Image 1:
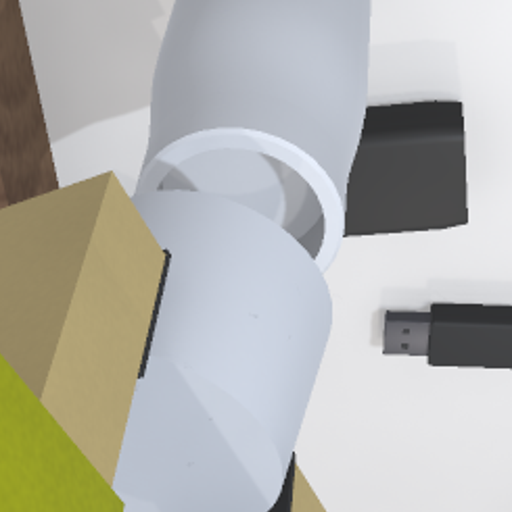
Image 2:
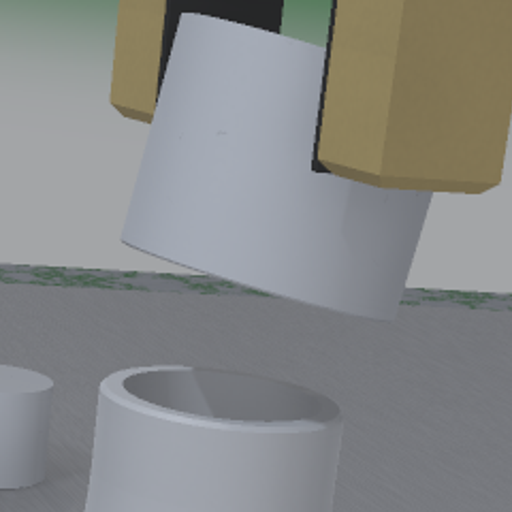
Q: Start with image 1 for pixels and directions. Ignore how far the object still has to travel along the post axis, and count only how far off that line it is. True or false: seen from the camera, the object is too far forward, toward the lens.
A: False
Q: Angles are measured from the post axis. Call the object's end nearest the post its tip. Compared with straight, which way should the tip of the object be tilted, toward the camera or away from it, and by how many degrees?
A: Away from the camera, 6°
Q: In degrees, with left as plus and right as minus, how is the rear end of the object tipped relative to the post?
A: +9°
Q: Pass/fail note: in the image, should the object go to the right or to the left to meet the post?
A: To the right
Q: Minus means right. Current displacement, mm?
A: 2.4 mm
